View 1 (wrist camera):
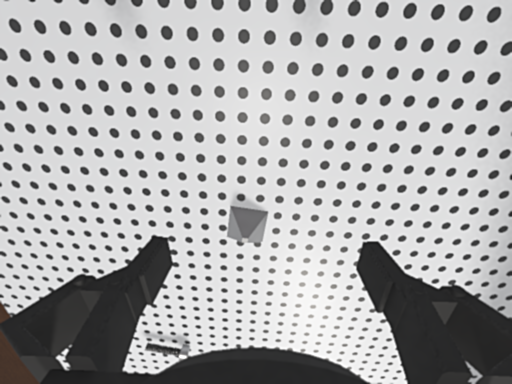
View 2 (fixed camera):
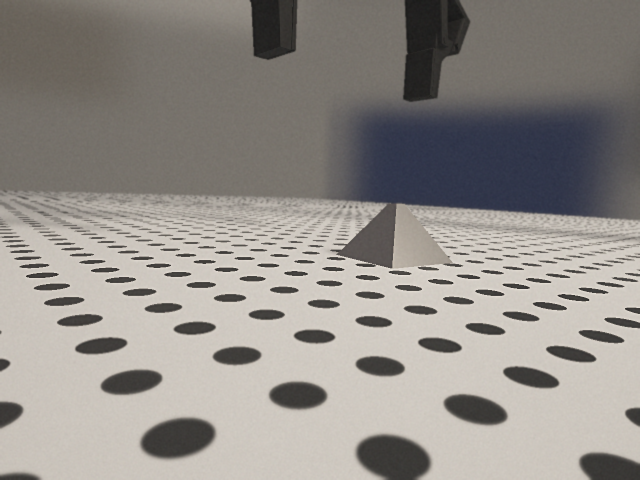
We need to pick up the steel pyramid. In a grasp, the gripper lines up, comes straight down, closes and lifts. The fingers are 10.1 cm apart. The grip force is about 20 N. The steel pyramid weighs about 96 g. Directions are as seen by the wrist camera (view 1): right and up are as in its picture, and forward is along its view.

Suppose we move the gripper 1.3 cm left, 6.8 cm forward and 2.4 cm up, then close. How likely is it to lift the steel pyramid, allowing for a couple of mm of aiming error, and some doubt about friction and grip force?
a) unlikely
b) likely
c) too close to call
a

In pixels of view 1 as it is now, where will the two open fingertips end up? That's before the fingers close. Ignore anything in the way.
[185, 201] and [305, 203]

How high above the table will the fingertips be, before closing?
1.4 cm

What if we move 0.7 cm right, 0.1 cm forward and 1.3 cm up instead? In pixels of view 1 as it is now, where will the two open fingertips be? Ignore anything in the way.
[184, 226] and [370, 230]

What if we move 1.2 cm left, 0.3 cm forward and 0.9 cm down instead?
[152, 264] and [334, 269]
